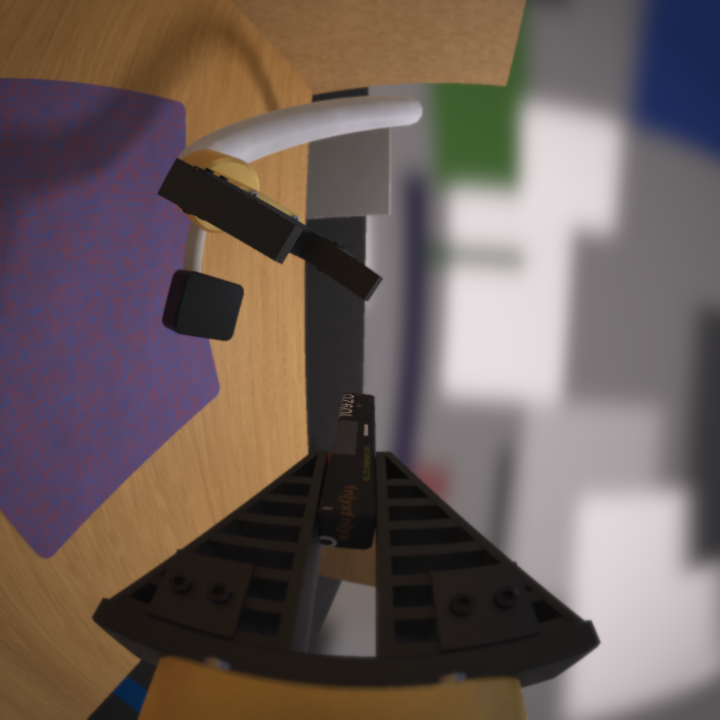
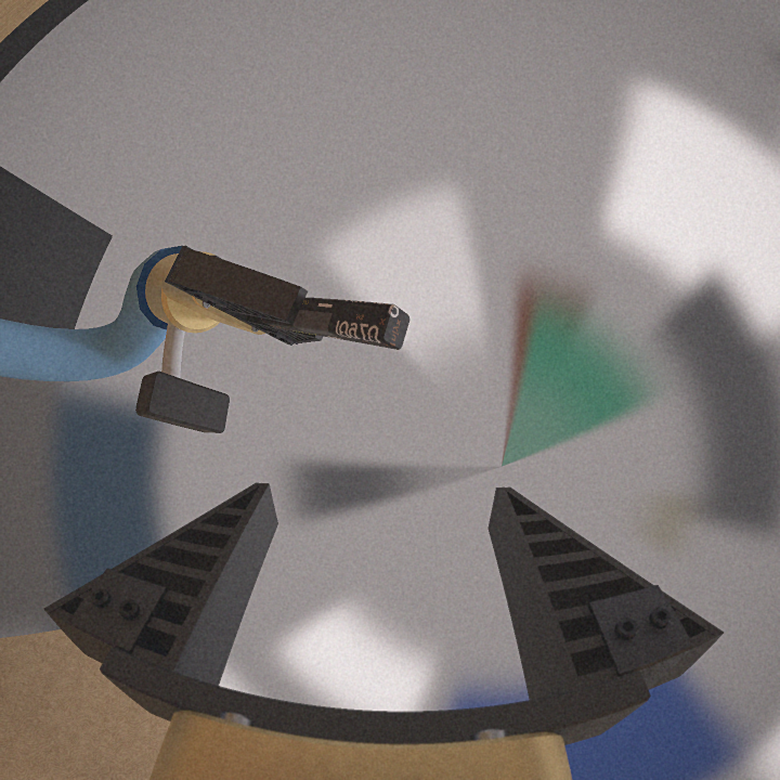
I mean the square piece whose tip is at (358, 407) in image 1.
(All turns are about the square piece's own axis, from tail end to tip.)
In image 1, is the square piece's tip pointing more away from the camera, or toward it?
away
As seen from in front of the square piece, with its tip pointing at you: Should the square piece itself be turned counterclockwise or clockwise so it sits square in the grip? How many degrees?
clockwise, 5°
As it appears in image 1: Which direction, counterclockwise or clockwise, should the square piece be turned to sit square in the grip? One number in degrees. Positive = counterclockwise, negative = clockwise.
5
